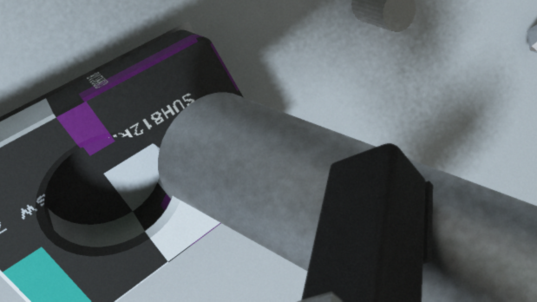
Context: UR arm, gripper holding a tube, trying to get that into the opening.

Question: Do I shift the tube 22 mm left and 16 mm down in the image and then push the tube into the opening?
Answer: No. Swing the tube's tail end 18 degrees left and 7 degrees up in the image, pivoting on its leading end. Then make that move, and slide it straight in.
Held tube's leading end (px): (211, 146)
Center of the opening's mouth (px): (115, 193)
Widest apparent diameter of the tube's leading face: 120 px
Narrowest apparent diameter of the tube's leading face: 86 px
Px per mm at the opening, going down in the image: 3.2
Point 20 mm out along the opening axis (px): (130, 218)
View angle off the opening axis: 23 degrees
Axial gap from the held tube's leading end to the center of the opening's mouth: 22 mm
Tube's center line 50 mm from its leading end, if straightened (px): (288, 209)
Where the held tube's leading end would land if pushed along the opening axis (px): (188, 127)
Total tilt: 19 degrees
